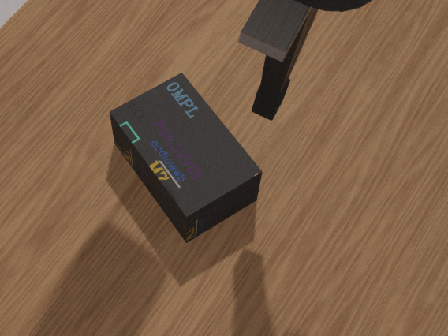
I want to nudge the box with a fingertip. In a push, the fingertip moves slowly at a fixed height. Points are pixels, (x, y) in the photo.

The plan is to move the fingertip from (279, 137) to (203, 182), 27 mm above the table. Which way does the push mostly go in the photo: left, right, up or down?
left

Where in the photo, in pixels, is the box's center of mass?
(184, 156)

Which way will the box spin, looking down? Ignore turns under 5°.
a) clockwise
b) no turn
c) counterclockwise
a
